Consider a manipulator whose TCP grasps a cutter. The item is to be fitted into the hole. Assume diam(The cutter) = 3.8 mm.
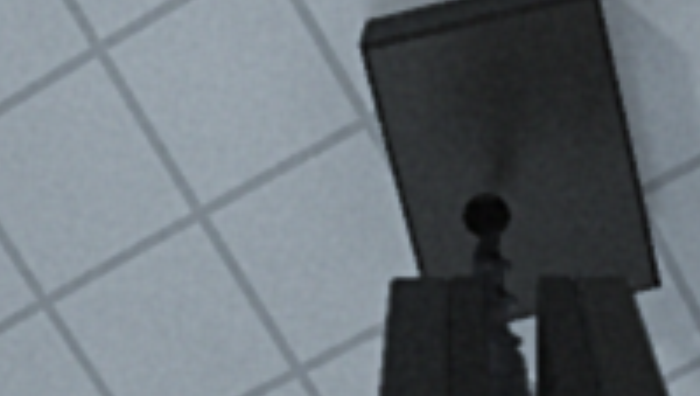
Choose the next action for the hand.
It's lined up and straight, so guide it straight in.
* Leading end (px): (490, 246)
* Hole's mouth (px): (486, 216)
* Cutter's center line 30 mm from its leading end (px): (502, 367)
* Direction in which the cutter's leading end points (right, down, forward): [0.00, -0.32, 0.95]
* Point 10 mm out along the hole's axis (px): (489, 246)
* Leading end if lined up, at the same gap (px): (489, 250)
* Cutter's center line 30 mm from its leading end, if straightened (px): (501, 367)
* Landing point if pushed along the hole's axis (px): (486, 212)
